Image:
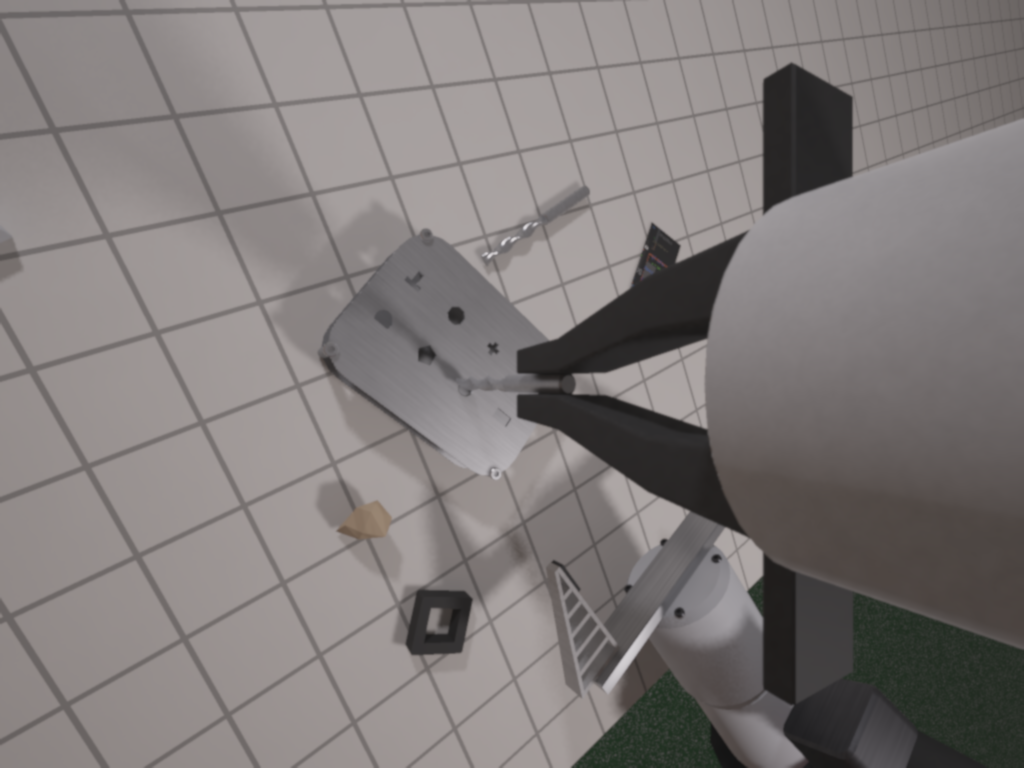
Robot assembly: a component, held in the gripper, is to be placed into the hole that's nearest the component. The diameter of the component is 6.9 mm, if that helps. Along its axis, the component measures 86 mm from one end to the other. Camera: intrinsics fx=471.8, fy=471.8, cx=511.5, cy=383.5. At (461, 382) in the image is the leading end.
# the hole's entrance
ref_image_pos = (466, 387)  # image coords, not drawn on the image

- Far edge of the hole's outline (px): (473, 387)
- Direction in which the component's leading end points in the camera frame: [-0.49, -0.01, 0.87]
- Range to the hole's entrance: 22.7 cm
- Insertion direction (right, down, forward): [-0.49, 0.00, 0.87]
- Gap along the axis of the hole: 1 mm
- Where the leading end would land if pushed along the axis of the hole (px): (460, 382)

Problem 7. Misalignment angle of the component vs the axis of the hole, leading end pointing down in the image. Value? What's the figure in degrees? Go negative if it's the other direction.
-1

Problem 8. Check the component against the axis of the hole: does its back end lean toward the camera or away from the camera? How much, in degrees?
0°

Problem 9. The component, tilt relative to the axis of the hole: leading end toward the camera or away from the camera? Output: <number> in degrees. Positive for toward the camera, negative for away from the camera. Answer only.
0

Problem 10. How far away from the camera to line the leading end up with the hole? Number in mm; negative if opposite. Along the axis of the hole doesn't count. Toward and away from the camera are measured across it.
3

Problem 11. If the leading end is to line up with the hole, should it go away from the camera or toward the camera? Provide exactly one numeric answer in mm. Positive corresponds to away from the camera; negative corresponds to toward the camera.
3

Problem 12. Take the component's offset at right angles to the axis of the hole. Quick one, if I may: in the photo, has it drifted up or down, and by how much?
Up, 2 mm

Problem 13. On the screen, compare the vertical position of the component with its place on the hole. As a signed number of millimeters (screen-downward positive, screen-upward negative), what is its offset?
-2 mm
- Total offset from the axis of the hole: 4 mm
